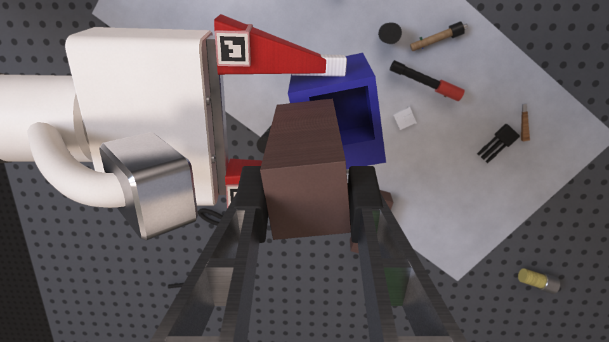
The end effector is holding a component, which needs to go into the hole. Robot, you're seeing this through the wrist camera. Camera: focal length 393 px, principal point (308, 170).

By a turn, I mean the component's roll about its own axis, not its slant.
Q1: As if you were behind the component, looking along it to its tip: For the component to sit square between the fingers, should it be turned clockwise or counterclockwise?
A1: Clockwise

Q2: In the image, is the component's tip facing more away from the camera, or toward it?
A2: Away
